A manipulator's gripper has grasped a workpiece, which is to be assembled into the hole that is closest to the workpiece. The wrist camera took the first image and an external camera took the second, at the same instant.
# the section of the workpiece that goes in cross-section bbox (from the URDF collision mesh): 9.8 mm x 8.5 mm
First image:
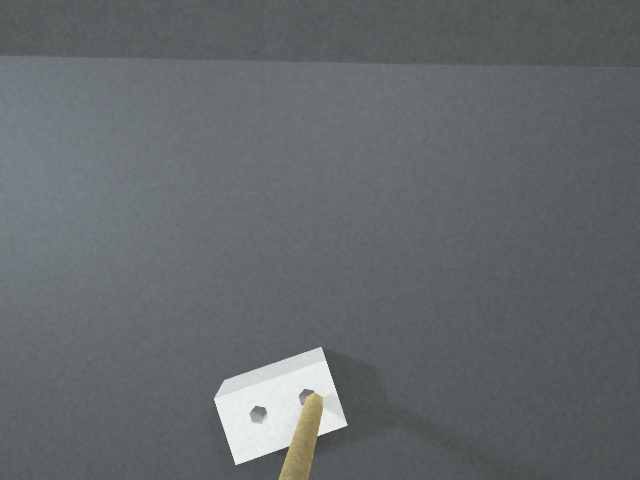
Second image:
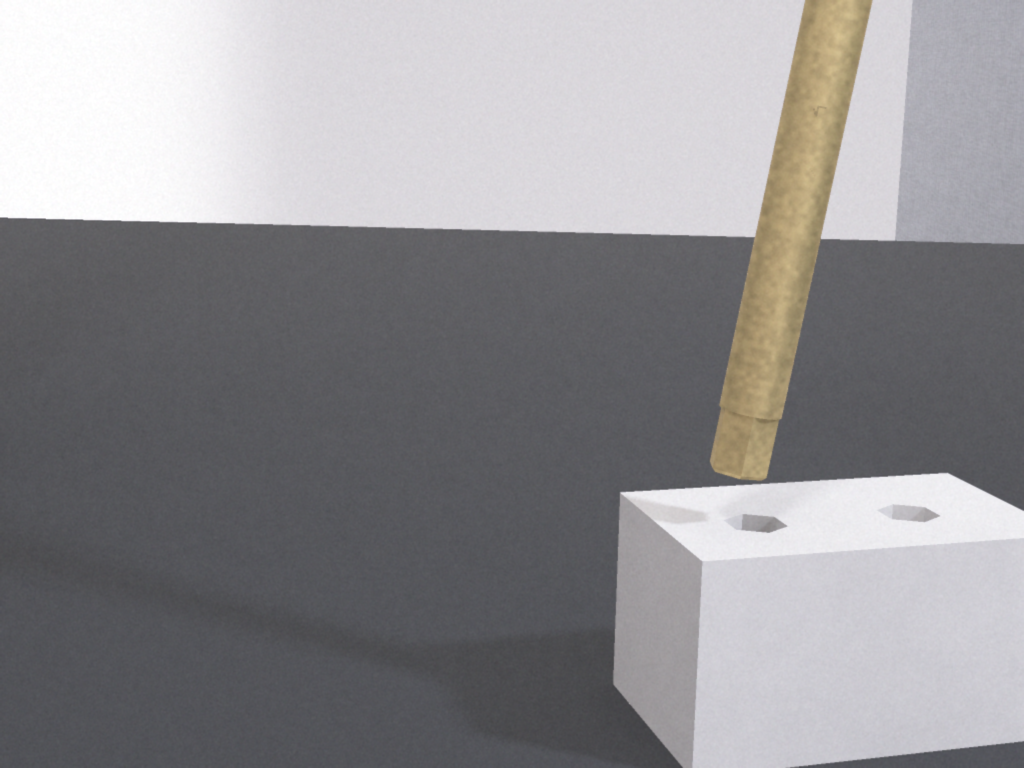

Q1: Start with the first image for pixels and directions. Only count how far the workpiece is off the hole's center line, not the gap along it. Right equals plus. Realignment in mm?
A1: -3.5 mm
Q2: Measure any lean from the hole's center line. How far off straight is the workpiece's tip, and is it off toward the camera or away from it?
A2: 2°, toward the camera
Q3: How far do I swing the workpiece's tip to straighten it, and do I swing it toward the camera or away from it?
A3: 2°, away from the camera
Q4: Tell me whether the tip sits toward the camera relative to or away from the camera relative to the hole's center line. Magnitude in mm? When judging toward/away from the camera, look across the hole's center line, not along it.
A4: 0.4 mm toward
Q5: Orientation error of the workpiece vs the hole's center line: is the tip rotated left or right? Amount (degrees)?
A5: 10 degrees right
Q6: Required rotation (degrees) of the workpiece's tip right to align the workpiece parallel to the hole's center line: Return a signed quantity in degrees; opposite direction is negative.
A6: -10
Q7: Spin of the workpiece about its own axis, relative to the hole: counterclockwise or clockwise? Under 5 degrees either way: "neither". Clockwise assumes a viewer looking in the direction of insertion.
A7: clockwise
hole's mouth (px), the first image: (307, 397)
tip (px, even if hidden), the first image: (315, 401)
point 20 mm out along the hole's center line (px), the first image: (309, 411)
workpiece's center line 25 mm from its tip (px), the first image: (309, 422)
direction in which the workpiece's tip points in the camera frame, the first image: [0.12, -0.03, 0.99]
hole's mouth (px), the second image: (755, 523)
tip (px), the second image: (737, 473)
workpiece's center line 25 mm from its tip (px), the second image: (770, 317)
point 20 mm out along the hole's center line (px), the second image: (762, 400)
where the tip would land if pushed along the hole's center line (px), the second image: (734, 524)
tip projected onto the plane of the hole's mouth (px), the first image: (314, 396)
